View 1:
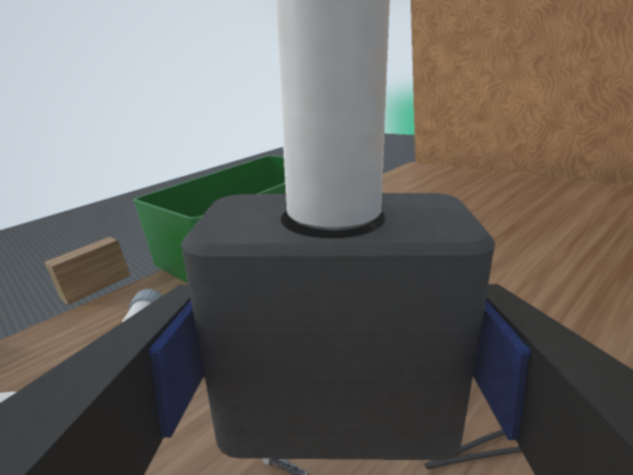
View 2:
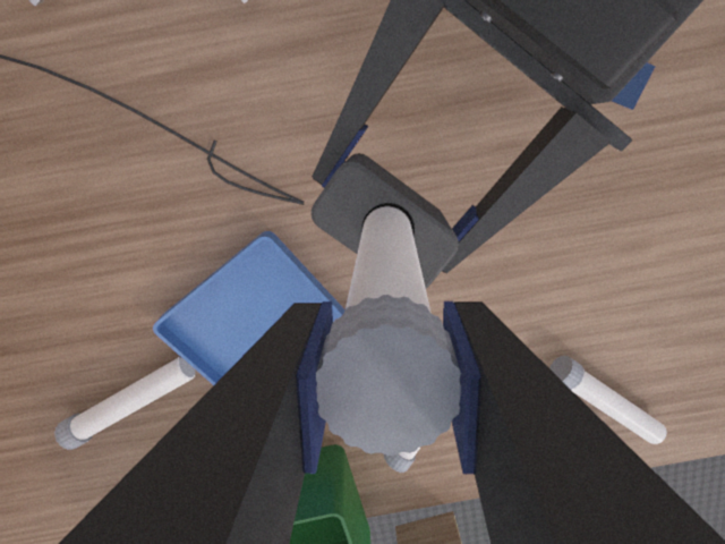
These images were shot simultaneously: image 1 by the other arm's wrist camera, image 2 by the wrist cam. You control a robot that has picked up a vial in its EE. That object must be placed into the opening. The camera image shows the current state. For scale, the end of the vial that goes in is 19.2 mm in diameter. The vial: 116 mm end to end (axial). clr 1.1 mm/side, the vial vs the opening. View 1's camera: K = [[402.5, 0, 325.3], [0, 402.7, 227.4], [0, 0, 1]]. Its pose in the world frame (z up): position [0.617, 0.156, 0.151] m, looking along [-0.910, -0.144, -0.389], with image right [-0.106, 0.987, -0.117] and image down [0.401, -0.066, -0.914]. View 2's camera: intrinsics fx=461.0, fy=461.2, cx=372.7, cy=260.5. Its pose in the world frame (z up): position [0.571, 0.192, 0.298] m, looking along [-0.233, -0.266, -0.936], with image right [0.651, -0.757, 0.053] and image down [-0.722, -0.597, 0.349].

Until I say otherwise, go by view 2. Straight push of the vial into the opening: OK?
Yes. It's lined up and straight, so guide it straight in.
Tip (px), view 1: (334, 213)
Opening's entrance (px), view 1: (332, 216)
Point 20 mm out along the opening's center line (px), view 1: (331, 116)
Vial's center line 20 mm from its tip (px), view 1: (333, 112)
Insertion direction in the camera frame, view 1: [0.02, 0.92, 0.40]
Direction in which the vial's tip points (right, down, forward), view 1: [0.02, 0.92, 0.40]
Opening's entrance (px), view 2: (388, 229)
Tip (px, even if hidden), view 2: (387, 230)
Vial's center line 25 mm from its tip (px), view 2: (387, 246)
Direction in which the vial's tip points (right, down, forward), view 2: [0.03, -0.29, 0.96]
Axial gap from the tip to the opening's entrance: 1 mm
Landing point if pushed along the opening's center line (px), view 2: (387, 229)
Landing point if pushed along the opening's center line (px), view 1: (334, 215)
